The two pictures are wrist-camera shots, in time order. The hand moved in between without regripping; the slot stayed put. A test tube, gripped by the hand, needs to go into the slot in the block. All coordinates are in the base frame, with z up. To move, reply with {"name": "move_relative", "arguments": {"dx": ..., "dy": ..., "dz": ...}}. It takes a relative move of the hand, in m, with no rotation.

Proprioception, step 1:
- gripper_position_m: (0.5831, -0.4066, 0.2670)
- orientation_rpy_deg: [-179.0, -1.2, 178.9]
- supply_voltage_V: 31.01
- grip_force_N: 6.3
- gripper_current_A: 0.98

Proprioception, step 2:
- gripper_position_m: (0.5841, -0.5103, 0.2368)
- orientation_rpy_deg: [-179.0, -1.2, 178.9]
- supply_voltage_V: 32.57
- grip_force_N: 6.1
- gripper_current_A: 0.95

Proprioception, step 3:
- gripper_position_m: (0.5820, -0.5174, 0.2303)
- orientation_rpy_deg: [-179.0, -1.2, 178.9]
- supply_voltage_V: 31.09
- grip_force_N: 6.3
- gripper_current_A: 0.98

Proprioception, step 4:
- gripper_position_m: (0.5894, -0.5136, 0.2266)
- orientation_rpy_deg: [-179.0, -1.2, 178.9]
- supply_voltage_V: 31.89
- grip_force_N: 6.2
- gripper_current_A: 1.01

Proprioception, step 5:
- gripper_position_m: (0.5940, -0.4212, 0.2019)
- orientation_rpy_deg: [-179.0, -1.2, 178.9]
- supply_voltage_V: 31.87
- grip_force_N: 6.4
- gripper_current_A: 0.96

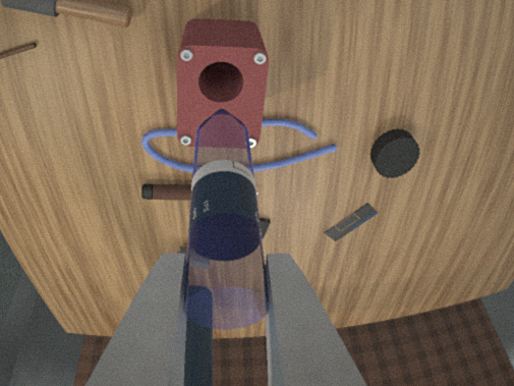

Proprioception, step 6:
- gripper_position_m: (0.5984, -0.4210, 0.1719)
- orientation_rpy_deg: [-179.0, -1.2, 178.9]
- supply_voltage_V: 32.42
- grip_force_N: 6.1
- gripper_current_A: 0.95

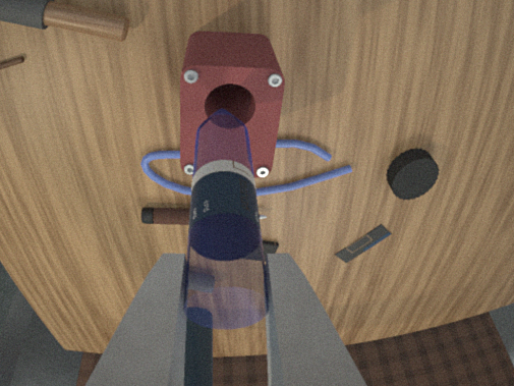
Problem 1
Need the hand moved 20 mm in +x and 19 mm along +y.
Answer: {"name": "move_relative", "arguments": {"dx": 0.0200, "dy": 0.0190, "dz": 0.0000}}

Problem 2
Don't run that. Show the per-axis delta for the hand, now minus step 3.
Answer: (0.0164, 0.0964, -0.0584)
